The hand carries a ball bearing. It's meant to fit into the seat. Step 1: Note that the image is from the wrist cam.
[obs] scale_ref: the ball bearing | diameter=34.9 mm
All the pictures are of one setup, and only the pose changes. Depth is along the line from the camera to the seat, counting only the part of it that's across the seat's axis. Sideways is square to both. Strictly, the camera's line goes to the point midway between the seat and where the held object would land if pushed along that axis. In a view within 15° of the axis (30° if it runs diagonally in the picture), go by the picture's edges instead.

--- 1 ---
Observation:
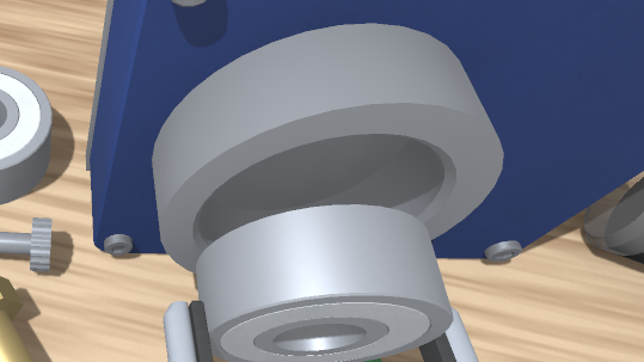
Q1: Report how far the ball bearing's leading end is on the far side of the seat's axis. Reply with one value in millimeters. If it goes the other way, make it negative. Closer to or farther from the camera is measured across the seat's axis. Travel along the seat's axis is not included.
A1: +5.4
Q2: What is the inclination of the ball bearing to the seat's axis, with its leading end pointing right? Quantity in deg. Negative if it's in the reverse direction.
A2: +3
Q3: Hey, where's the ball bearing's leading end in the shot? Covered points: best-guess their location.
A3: (303, 260)
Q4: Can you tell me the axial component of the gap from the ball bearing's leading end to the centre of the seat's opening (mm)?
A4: 4.8 mm

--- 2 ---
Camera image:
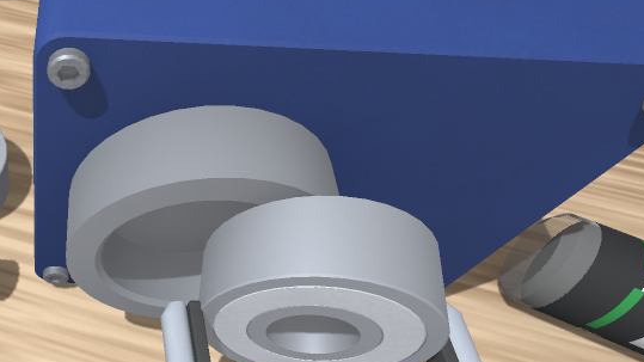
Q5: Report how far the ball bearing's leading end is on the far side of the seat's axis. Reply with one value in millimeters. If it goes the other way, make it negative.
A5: -0.6
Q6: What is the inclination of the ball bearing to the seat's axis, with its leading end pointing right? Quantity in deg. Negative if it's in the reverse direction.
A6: +9
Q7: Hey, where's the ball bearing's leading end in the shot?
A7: (311, 262)
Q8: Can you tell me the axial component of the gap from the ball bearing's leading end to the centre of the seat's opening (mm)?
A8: 3.1 mm

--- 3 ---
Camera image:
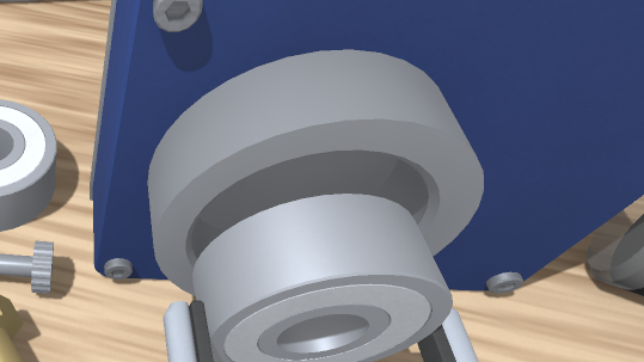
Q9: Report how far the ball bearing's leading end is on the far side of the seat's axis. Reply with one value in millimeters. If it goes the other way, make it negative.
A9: +3.6
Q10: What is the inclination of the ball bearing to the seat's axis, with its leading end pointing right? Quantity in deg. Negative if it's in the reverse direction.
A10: -3
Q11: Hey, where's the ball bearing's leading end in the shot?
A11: (297, 262)
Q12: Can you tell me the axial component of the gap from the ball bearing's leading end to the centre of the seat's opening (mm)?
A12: 2.8 mm

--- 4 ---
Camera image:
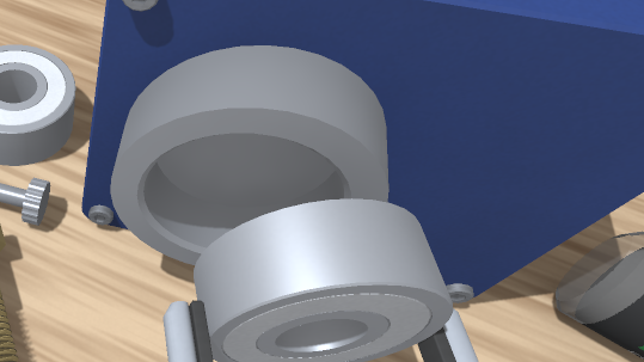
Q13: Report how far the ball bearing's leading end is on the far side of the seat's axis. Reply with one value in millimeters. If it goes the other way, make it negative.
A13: -2.5
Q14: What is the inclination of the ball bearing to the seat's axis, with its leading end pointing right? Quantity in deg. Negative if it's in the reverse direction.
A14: -15
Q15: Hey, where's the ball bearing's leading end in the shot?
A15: (300, 261)
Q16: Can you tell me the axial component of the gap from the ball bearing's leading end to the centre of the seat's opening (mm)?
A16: 13.4 mm
